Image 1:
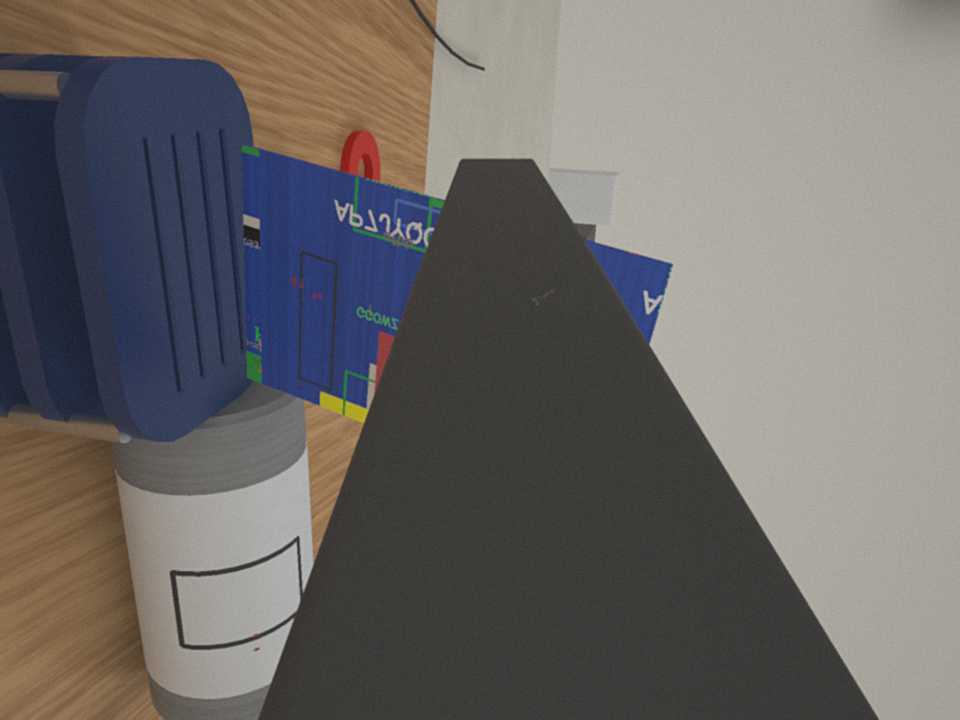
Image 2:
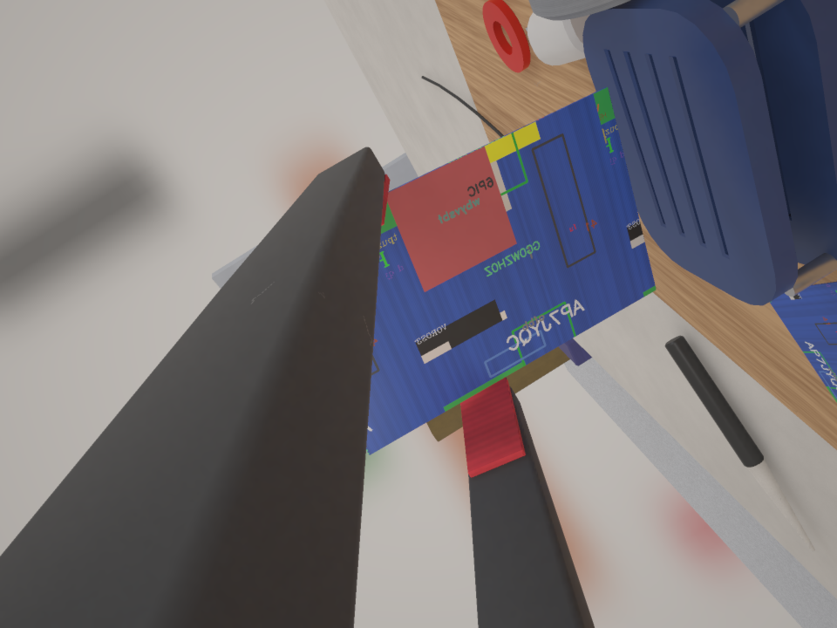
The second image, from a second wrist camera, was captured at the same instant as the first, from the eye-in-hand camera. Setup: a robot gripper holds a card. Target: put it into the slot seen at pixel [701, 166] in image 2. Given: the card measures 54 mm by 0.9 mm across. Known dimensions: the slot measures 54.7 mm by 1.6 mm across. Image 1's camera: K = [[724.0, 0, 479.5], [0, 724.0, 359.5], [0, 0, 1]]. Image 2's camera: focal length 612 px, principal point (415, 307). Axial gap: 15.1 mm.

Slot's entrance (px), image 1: (165, 273)
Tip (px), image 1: (245, 270)
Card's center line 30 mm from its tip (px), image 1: (366, 311)
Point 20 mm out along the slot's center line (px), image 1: (250, 281)
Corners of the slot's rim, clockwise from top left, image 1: (144, 142), (150, 142), (182, 386), (178, 389)
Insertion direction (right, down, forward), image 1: [-0.97, -0.11, 0.22]
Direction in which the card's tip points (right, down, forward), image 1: [-0.91, -0.31, 0.28]
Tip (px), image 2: (633, 195)
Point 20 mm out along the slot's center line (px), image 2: (630, 211)
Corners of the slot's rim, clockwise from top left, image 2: (671, 61), (675, 62), (727, 254), (722, 252)
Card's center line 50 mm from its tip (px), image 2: (460, 286)
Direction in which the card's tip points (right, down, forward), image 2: [0.87, -0.46, 0.20]
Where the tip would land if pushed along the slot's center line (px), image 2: (685, 162)
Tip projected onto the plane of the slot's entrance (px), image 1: (183, 264)

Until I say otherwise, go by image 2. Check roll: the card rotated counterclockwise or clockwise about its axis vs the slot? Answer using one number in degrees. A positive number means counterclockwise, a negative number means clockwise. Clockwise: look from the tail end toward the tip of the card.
6

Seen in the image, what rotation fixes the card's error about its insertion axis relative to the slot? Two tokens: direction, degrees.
clockwise 6

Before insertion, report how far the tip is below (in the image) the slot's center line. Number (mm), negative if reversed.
-3.0

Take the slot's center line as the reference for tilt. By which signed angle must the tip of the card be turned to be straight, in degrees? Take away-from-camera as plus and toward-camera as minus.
-12°

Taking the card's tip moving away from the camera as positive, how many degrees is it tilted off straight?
12°

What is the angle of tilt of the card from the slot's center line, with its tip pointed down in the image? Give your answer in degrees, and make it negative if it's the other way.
4

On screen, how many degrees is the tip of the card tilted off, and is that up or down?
4°, down

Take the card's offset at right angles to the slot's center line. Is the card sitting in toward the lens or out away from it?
out

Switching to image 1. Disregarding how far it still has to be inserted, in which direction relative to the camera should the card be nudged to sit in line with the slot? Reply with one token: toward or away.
toward
